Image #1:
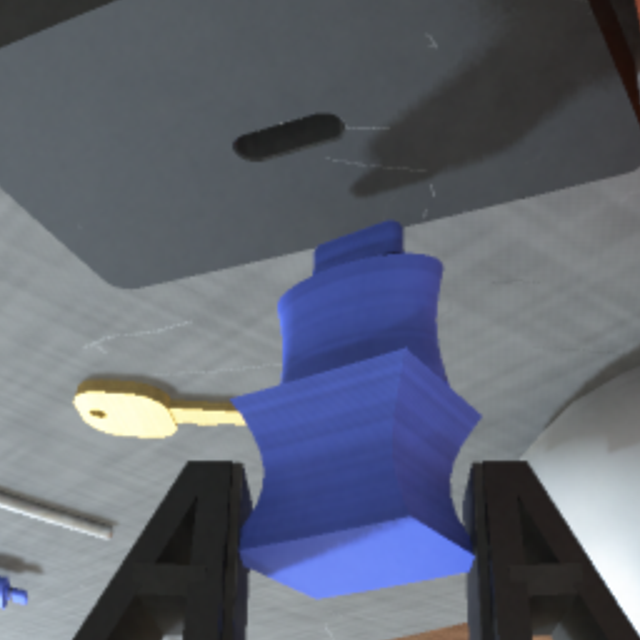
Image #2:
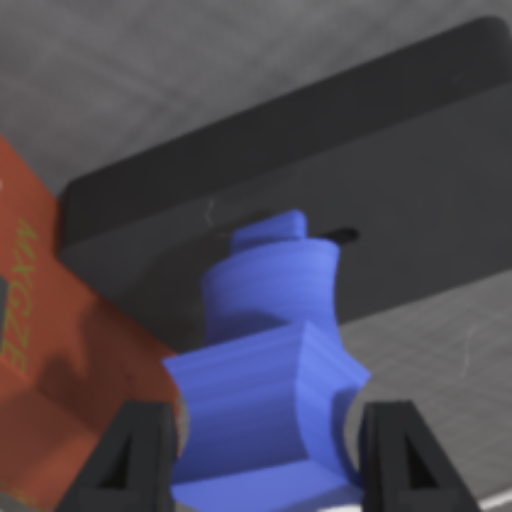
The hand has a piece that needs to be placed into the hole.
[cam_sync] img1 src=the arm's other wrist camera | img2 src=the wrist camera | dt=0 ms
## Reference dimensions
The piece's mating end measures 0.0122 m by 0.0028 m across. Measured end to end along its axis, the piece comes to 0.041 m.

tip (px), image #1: (358,238)
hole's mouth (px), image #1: (288,138)
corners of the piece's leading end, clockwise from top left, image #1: (312,247), (393,218), (404,229), (324,257)
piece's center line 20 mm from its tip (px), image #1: (358,383)
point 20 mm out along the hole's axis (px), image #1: (267,283)
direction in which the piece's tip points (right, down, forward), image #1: [0.00, -0.76, 0.65]
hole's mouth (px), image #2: (317,246)
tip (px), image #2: (267,225)
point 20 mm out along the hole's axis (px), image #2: (330,355)
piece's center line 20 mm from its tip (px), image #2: (267,347)
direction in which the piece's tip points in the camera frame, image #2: [0.00, -0.76, 0.65]
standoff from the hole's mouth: 0.5 cm
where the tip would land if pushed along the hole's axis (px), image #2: (265,200)
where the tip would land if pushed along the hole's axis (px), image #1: (360,208)
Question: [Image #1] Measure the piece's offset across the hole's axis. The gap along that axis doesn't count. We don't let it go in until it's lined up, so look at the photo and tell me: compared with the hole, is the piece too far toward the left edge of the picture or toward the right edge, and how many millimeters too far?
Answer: Toward the right edge, 9 mm
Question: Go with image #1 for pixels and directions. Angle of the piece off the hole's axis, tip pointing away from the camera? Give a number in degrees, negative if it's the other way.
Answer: +1
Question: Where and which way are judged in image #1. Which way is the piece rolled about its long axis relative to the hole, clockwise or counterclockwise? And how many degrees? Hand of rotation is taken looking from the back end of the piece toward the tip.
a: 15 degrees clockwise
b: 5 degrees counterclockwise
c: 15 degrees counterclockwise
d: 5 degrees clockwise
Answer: b
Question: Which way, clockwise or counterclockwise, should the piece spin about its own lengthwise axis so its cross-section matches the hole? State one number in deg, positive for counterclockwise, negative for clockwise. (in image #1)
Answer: -5
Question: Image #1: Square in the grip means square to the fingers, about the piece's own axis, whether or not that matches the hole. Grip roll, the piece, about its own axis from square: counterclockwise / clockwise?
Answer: counterclockwise
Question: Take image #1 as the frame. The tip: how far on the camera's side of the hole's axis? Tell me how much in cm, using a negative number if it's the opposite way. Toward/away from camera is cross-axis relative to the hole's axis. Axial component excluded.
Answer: -1.2
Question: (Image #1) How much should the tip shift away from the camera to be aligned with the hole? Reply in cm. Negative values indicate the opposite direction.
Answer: -1.2
